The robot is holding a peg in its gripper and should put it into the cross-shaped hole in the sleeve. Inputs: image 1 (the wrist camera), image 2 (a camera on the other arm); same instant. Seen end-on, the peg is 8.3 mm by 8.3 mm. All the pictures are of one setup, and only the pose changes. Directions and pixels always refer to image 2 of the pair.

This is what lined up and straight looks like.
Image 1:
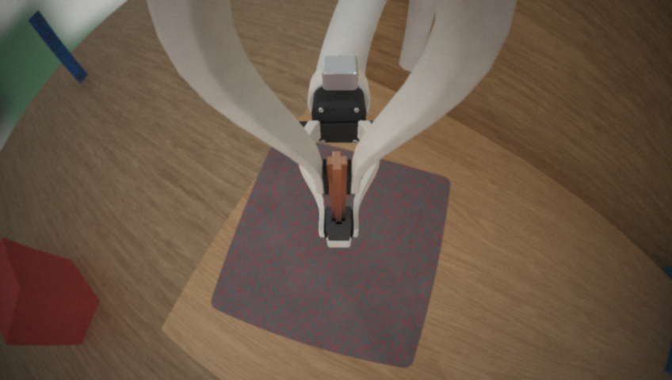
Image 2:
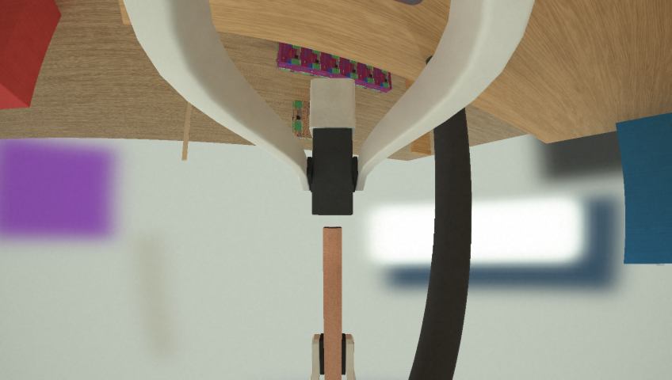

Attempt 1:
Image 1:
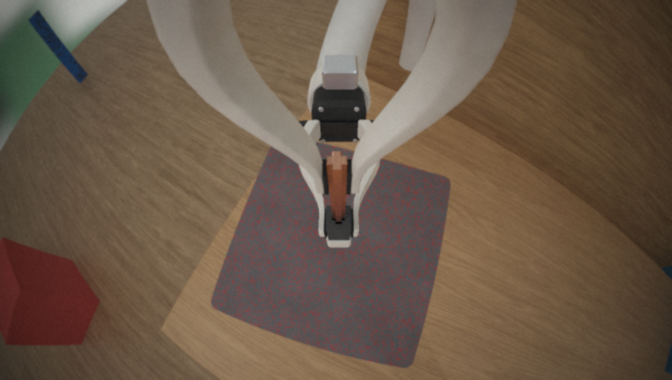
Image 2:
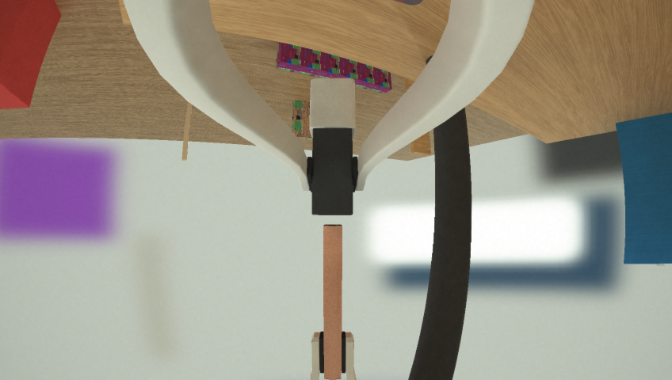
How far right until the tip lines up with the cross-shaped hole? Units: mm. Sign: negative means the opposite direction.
0
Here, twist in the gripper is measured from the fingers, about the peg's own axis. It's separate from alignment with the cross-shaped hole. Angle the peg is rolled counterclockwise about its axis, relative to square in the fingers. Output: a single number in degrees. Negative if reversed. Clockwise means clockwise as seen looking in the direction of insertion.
0.0
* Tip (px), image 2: (332, 224)

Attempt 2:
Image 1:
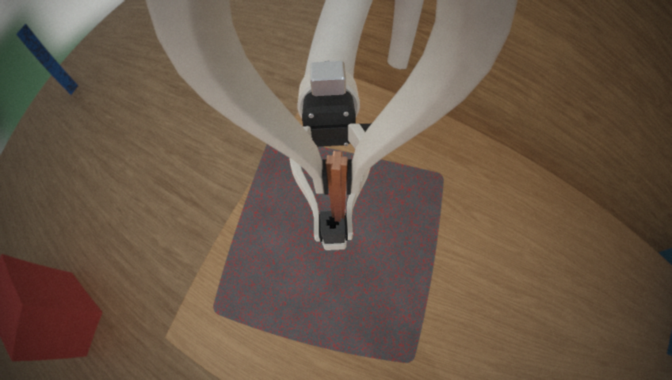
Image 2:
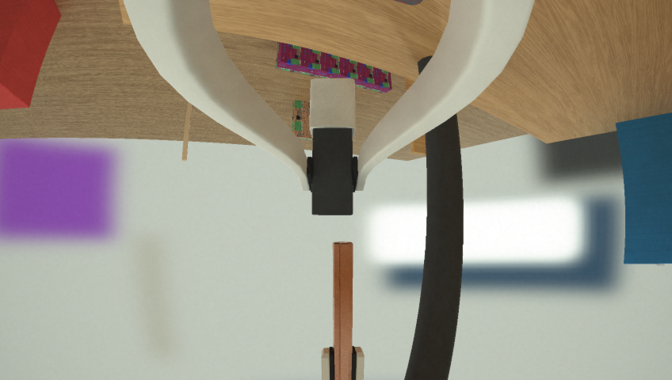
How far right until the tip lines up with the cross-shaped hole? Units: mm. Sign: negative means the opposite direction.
-4
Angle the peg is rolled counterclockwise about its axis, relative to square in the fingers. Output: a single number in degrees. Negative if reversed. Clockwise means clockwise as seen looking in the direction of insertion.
-6.8
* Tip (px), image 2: (342, 242)

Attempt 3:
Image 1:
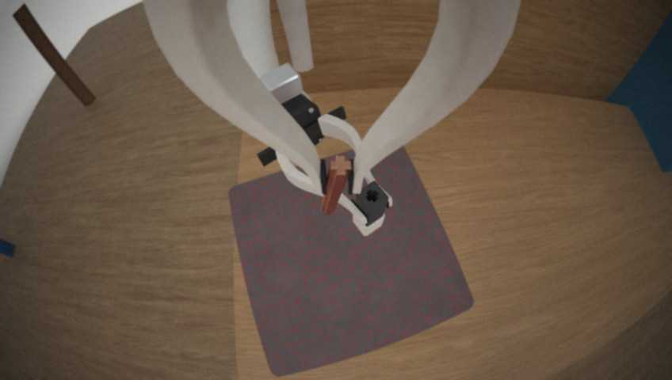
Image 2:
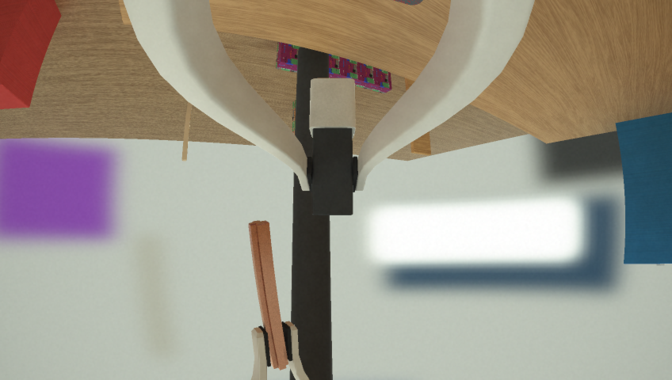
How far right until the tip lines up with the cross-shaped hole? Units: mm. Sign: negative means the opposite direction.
32
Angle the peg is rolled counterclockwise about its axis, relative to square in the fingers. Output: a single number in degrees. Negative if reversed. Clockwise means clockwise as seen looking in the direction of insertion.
2.2
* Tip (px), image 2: (258, 222)

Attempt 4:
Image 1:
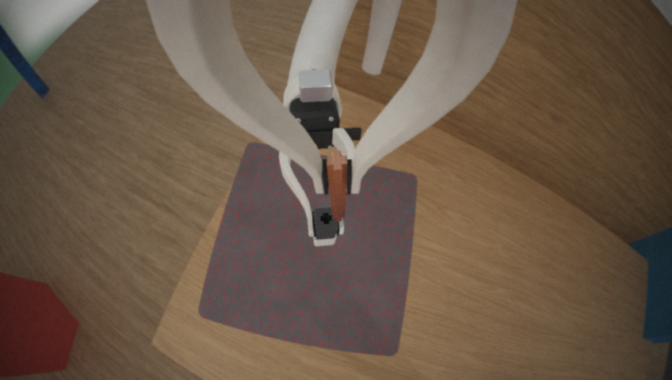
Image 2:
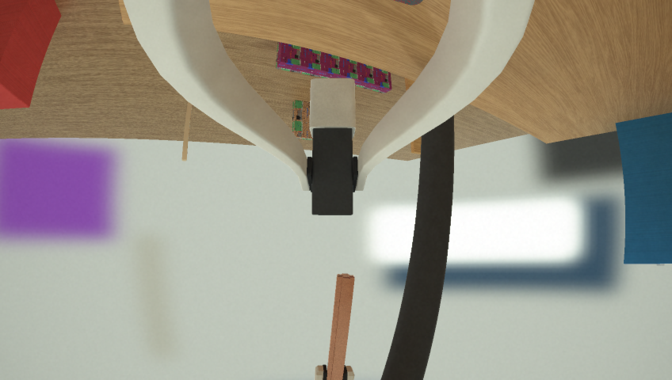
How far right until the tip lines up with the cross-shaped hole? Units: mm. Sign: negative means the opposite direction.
-6
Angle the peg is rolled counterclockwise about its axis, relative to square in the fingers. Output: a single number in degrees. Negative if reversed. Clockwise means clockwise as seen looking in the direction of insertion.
4.4
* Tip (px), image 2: (345, 275)

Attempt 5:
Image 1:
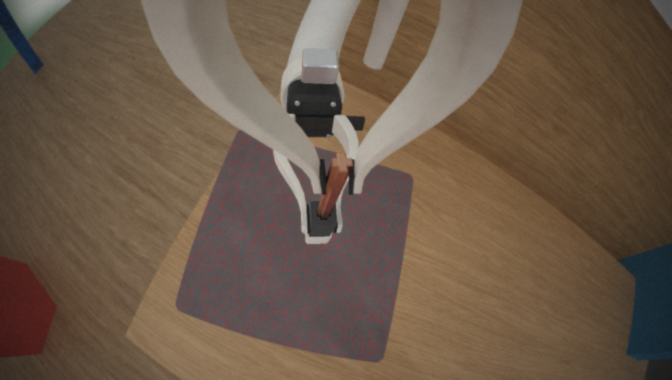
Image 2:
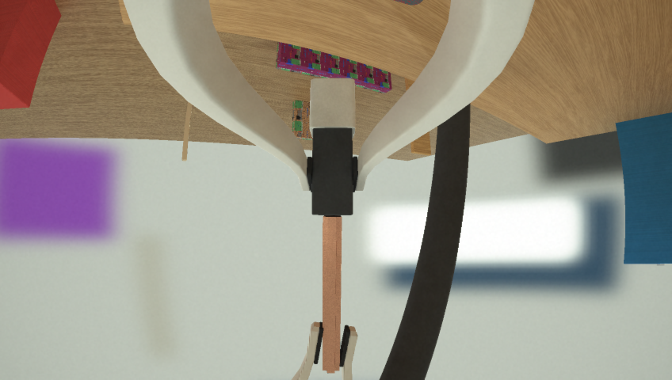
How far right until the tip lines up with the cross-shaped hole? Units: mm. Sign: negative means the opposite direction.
0
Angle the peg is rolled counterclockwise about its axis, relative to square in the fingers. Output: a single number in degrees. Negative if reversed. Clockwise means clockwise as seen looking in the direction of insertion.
5.3
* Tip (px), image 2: (332, 215)
